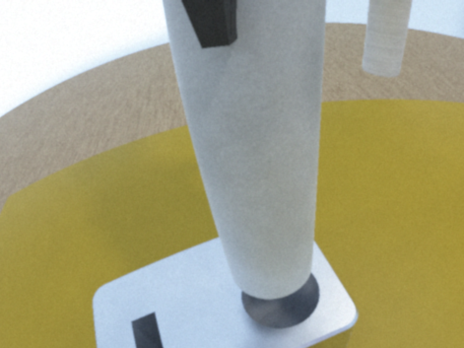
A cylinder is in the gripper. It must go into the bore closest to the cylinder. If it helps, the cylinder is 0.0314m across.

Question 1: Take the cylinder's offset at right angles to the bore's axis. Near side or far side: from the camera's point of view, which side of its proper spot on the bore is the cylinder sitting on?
Far side
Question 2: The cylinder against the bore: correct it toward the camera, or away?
toward the camera
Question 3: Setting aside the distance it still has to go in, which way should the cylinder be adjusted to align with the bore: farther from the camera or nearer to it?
Nearer
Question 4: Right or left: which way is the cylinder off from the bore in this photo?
It's off to the left.
